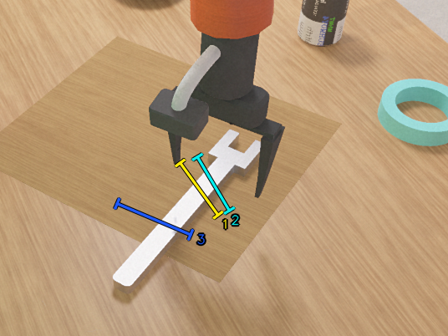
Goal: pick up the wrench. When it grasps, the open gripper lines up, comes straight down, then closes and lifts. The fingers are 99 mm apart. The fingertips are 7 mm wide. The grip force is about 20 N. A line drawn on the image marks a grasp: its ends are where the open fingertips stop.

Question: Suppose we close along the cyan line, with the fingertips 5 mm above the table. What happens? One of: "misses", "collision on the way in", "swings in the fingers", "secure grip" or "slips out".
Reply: swings in the fingers
